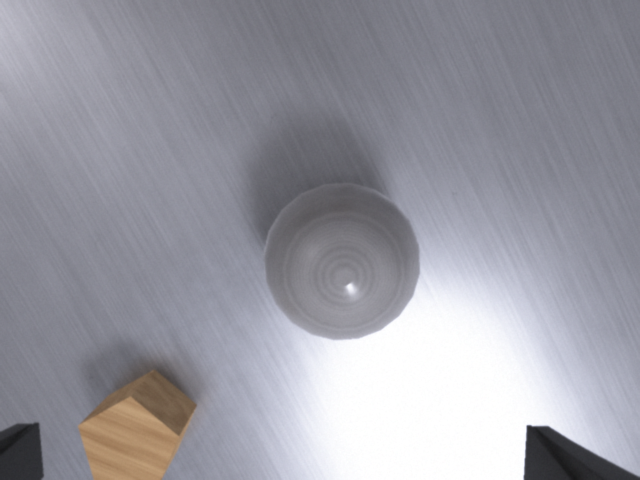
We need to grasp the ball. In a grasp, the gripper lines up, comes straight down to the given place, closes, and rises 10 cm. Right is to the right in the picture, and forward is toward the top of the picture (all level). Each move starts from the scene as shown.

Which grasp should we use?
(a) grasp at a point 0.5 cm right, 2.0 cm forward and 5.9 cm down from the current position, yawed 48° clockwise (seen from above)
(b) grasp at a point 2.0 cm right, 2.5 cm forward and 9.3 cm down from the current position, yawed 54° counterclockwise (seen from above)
(b)
